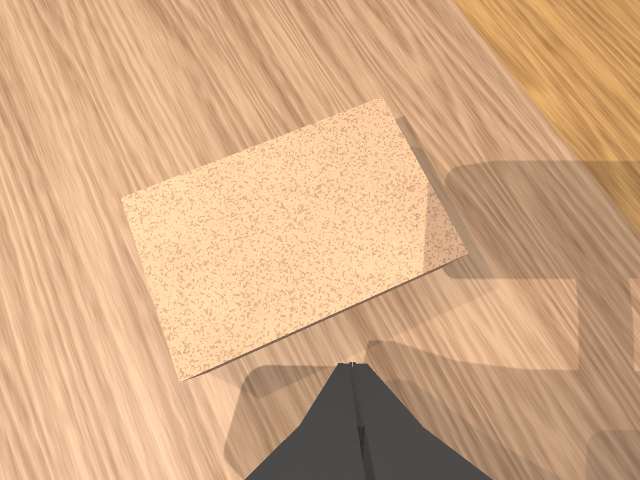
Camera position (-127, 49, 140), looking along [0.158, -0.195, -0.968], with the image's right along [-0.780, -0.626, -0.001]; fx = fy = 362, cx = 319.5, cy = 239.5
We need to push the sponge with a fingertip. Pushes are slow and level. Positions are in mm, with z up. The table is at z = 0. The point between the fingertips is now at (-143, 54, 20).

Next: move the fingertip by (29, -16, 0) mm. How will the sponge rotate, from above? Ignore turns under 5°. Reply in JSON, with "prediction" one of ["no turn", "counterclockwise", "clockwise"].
{"prediction": "no turn"}
